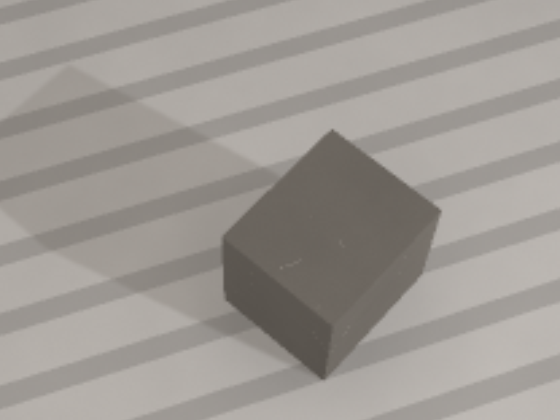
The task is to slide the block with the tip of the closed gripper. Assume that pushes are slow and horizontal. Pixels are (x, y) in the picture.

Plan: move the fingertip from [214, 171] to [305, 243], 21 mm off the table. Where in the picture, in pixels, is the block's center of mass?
[327, 256]

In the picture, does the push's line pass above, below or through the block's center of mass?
Through it

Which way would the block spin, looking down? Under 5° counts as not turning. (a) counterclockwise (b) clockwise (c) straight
c
